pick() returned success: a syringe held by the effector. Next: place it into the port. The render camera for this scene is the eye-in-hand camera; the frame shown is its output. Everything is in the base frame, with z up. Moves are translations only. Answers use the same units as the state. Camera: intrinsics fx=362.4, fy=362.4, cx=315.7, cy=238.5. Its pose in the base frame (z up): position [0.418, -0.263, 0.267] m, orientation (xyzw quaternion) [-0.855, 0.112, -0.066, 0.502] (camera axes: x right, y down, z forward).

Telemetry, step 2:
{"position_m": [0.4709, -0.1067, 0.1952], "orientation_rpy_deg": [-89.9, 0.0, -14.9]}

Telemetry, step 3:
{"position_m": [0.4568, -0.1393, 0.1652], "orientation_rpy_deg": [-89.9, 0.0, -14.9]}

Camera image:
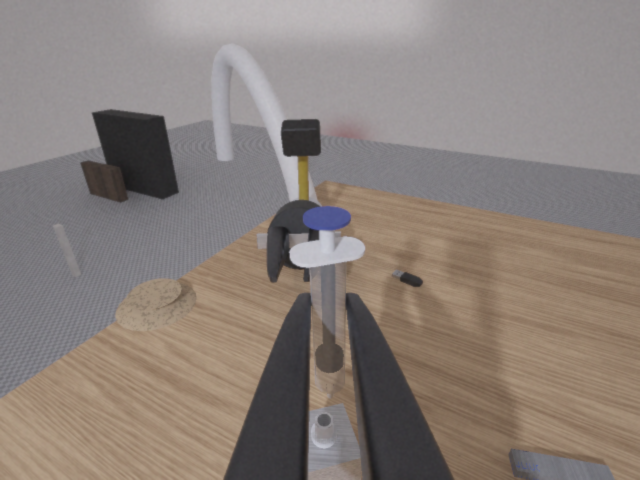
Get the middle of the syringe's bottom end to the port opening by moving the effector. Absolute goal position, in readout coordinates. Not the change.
[0.4527, -0.1429, 0.1519]
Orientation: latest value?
[-89.9, 0.0, -14.9]
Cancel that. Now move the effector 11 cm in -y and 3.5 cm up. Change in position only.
[0.0000, -0.1100, 0.0350]
